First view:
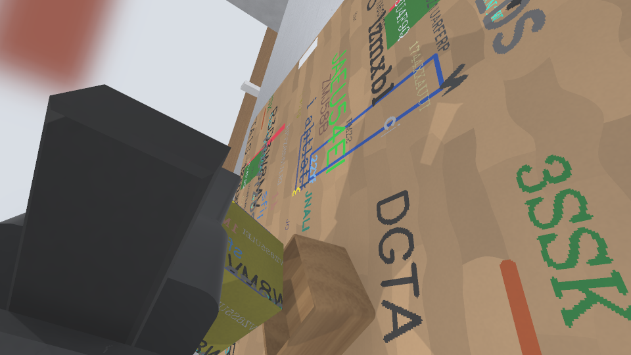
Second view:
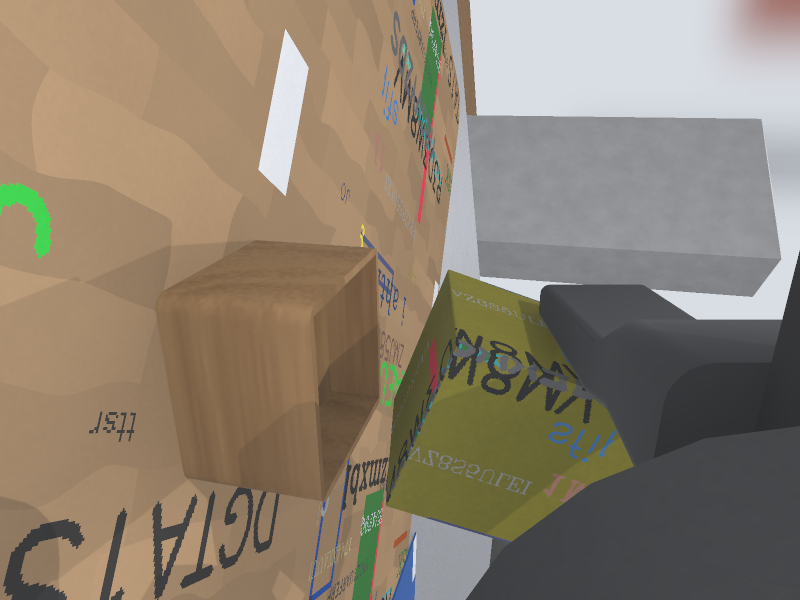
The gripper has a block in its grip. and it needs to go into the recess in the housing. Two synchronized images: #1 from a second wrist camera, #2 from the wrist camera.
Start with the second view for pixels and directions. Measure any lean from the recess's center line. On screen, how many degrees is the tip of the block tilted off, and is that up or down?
11.4°, up
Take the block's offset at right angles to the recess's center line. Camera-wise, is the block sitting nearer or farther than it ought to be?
nearer
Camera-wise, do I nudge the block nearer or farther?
farther
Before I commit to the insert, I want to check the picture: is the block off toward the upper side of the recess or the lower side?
It's off toward the lower side in the picture.
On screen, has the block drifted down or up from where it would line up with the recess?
Down
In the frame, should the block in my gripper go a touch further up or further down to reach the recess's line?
up
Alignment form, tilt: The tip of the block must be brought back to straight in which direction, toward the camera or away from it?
The tip must be brought back 20.8° away from the camera.
